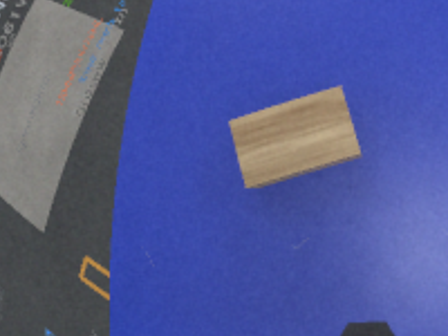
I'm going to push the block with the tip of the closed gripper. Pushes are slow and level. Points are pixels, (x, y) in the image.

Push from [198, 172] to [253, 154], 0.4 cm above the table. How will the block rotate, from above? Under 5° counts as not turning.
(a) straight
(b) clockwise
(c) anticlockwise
a
